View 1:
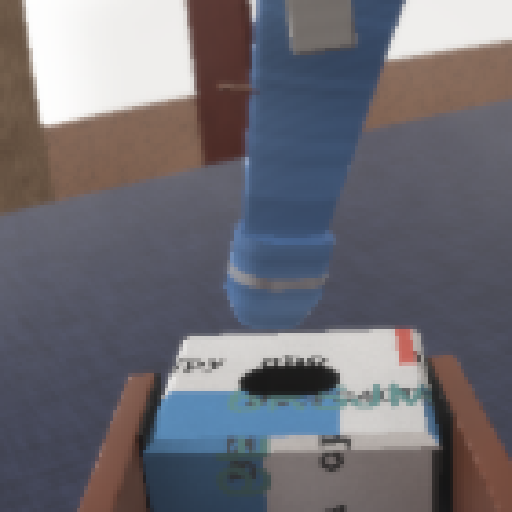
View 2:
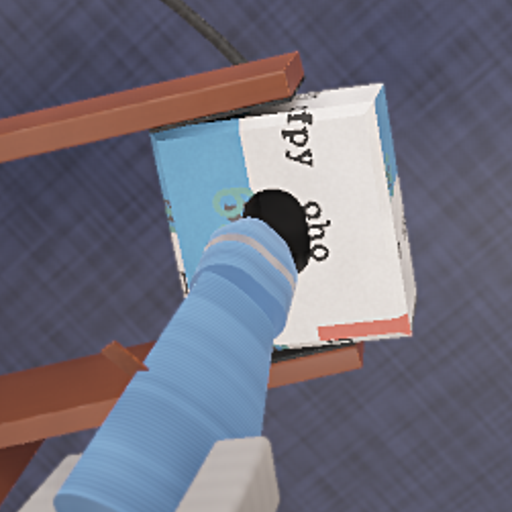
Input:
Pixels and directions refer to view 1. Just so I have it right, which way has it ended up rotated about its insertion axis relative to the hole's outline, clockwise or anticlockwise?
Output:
Anticlockwise
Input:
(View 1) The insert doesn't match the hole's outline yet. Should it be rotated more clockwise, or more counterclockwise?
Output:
It should be rotated more clockwise.
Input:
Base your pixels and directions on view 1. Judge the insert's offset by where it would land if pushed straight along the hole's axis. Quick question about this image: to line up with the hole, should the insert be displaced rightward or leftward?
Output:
It should be displaced rightward.
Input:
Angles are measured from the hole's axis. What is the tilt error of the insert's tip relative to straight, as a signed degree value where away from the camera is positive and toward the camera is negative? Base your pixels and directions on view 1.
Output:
+2°
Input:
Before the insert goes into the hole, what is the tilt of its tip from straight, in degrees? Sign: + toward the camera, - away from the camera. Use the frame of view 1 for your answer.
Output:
-2°
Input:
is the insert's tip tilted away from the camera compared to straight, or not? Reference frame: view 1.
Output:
yes
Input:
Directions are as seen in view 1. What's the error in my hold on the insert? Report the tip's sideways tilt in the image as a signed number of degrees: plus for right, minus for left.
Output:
-14°
